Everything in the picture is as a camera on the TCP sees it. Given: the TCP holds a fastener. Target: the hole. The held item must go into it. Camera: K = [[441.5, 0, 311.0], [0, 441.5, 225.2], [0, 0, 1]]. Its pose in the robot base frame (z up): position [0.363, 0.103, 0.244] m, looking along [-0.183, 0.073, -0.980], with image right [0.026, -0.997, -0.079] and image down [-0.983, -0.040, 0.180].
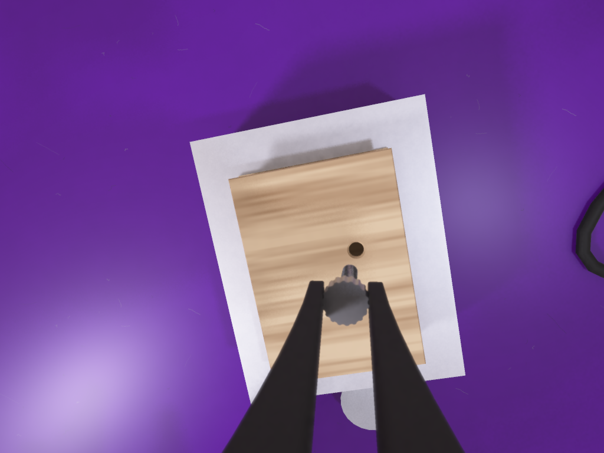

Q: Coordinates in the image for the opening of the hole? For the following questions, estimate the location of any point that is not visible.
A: (356, 249)
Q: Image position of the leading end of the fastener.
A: (350, 271)
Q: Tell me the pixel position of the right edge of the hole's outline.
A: (363, 250)
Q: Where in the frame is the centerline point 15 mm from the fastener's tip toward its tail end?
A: (347, 286)
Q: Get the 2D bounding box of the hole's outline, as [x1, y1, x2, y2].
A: [348, 242, 363, 257]
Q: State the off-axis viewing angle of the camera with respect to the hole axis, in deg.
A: 14
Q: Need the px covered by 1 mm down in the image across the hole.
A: 2.5
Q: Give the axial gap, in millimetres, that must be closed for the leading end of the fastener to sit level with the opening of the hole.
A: Hard to tell from nearly end-on: probably 21 to 39 mm. A side view would settle it.
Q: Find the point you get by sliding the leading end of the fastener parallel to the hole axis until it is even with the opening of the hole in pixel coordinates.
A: (349, 247)
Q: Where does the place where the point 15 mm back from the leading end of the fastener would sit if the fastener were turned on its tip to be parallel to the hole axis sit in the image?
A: (350, 286)
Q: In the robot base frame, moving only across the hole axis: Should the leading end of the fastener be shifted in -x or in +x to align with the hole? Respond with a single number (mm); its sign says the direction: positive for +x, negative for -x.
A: -1
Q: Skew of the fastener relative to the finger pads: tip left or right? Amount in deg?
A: 3° right
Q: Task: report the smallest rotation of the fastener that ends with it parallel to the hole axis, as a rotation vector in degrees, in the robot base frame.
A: [3, 0, 0]
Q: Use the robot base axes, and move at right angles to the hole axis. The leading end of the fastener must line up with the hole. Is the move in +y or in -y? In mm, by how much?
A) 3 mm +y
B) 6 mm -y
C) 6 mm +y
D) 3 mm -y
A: D
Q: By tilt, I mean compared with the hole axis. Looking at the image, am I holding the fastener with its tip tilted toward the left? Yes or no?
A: No
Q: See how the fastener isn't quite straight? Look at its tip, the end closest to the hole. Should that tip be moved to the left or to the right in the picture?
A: Left
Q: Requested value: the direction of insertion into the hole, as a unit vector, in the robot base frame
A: [0.00, 0.00, -1.00]
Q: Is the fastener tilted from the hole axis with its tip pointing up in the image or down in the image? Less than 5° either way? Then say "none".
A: none
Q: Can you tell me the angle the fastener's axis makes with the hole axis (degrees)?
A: 3
